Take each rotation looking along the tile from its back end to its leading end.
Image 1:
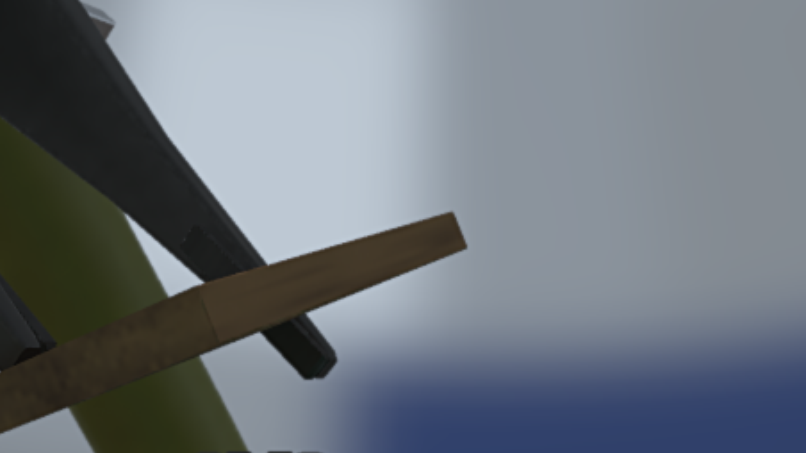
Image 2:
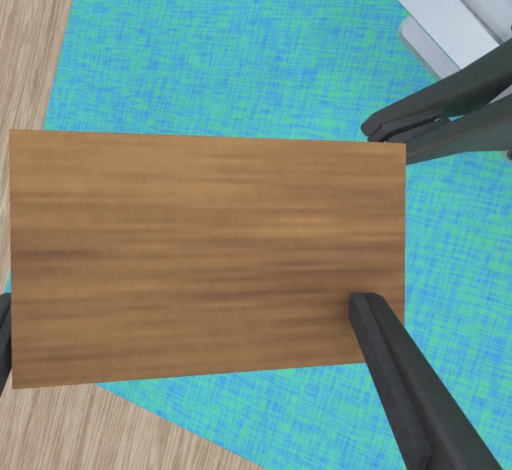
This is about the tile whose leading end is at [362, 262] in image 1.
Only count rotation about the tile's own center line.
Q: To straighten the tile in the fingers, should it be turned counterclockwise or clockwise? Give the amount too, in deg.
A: counterclockwise, 14°
